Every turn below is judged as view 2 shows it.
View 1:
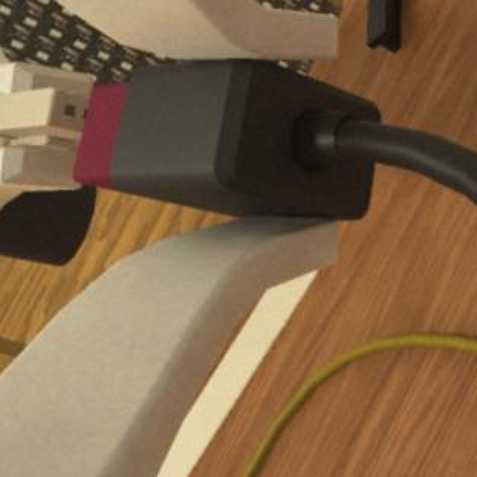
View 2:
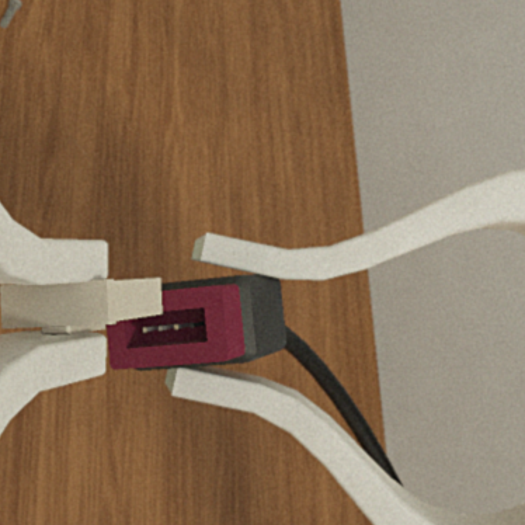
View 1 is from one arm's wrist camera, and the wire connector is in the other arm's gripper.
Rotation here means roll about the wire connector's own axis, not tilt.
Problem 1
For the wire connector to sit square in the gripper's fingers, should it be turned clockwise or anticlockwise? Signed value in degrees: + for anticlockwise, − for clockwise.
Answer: -4

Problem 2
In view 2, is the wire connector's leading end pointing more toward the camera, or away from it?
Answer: away
